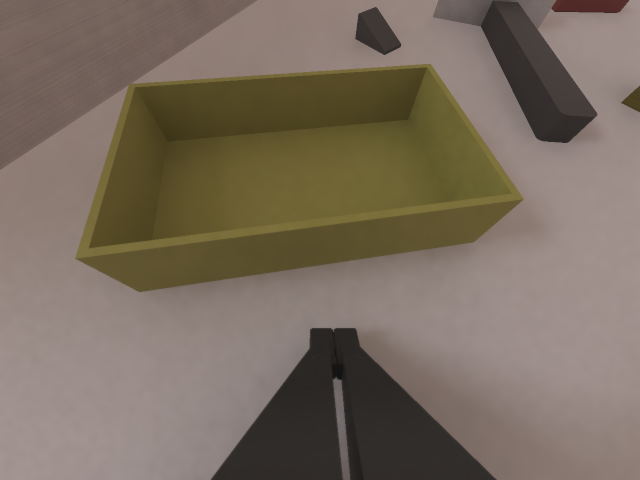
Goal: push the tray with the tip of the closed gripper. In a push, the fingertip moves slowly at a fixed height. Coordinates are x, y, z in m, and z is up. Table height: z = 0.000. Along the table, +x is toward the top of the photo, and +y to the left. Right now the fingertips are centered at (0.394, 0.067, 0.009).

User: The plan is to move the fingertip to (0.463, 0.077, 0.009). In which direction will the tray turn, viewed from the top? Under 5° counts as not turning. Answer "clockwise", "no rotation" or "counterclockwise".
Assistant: no rotation
